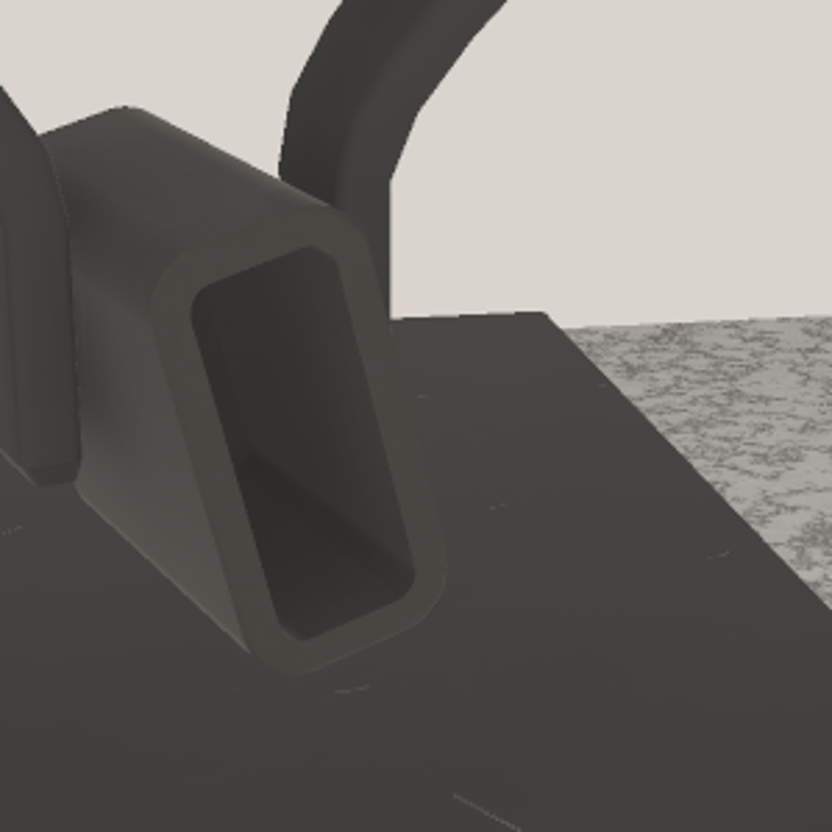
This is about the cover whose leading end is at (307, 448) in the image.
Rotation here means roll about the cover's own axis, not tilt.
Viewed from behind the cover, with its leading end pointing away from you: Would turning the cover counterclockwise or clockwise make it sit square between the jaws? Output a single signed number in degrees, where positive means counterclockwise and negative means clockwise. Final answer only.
+13.9

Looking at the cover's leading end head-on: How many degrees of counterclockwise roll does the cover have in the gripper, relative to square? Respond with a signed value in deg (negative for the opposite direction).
+13.9

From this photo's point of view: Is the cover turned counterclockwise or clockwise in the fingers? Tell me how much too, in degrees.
Counterclockwise, 13.9 degrees
